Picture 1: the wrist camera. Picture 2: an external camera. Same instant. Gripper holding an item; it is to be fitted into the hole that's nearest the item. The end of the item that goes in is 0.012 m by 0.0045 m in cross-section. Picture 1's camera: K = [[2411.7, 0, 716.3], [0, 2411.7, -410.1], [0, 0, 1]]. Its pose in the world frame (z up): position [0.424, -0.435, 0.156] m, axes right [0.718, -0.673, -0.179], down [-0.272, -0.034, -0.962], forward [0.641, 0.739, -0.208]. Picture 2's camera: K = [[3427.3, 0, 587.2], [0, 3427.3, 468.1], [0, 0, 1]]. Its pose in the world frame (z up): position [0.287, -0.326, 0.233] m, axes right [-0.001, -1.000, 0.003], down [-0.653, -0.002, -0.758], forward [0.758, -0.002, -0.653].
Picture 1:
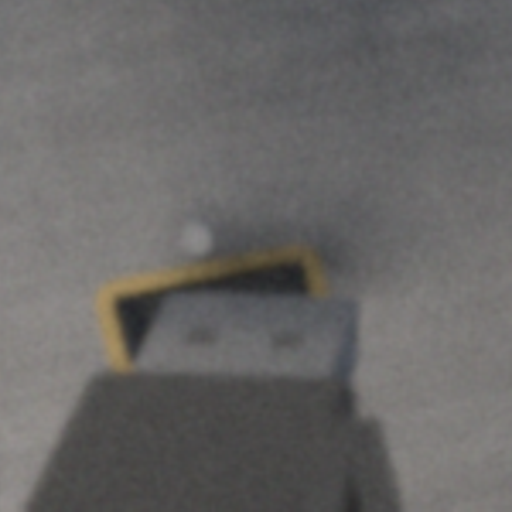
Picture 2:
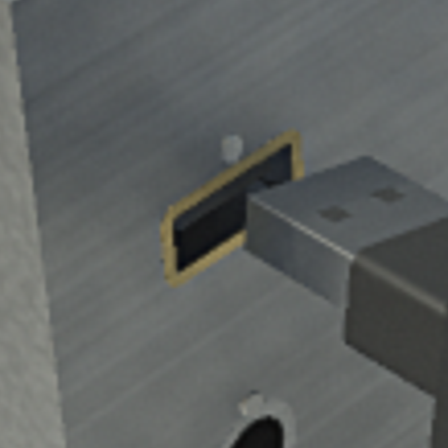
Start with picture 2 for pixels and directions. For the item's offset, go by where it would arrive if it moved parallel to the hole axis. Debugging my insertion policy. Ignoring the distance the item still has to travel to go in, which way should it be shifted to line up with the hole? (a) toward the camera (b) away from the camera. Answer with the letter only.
a
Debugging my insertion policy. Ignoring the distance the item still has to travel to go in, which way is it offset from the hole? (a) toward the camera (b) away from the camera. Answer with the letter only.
b
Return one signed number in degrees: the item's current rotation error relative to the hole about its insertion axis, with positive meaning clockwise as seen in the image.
11.7
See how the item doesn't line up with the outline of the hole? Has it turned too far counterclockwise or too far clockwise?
clockwise
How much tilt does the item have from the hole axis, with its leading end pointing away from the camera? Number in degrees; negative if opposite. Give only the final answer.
3.5
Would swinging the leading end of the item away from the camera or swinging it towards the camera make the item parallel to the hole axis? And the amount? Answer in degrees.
3.5 deg towards
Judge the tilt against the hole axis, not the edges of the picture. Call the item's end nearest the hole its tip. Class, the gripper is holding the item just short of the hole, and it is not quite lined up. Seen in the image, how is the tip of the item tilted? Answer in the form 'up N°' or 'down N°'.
up 2.5°
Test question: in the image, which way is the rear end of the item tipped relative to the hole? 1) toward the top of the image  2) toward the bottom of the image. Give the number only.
2
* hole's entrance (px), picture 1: (215, 312)
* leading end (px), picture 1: (263, 326)
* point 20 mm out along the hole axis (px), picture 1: (167, 487)
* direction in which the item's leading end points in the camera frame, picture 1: [0.01, -0.20, 0.98]
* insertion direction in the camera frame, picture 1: [-0.07, -0.20, 0.98]
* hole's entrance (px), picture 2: (233, 207)
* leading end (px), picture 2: (304, 201)
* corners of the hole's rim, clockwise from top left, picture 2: (170, 219), (290, 140), (294, 195), (175, 275)
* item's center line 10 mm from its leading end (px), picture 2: (401, 257)
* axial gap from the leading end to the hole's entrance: 3.7 mm
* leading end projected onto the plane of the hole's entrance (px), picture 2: (267, 182)
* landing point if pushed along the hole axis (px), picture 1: (270, 298)
